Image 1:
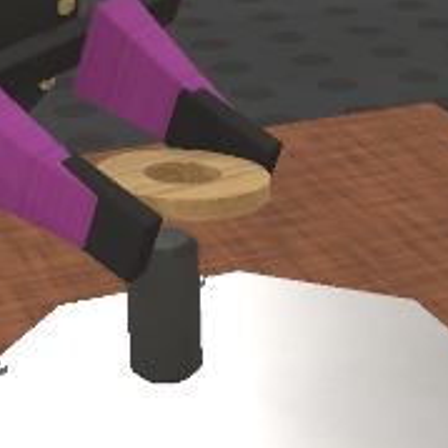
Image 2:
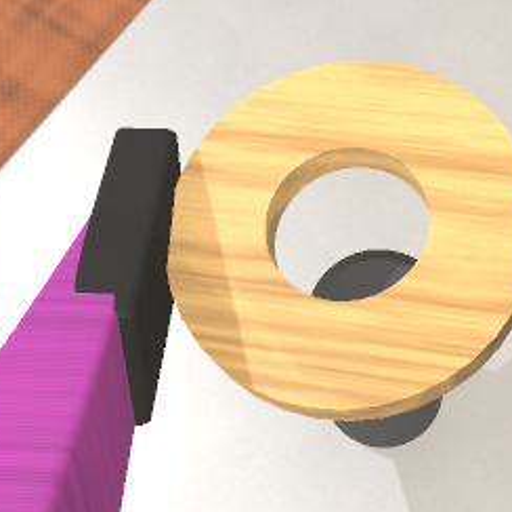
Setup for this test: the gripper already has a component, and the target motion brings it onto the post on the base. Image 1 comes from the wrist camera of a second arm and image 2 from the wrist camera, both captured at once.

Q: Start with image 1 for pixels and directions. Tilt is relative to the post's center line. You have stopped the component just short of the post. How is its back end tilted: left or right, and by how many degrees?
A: Right, 4°
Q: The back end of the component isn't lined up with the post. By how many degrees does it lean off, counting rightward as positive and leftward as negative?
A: +4°
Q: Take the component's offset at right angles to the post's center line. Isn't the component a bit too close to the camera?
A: Yes
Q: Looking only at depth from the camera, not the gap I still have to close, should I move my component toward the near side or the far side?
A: Toward the far side.
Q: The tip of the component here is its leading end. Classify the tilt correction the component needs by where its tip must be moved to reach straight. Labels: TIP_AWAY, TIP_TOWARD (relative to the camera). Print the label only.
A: TIP_AWAY
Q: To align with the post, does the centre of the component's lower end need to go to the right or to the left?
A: left
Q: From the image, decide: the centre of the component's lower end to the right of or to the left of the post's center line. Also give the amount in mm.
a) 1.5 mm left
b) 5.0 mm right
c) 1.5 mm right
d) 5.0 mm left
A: b
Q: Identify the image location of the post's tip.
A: (161, 237)
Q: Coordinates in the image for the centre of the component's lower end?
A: (181, 193)
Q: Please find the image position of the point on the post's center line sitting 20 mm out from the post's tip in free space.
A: (157, 155)
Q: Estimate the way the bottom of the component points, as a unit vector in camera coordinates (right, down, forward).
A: [-0.06, 0.95, 0.30]
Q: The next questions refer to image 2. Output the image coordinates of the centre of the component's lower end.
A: (353, 239)
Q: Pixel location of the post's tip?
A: (378, 311)
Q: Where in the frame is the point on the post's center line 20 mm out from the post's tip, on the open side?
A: (374, 245)
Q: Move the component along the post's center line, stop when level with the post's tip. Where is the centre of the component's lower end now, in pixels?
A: (357, 275)
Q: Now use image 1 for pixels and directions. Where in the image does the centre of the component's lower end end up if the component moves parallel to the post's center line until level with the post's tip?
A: (183, 238)
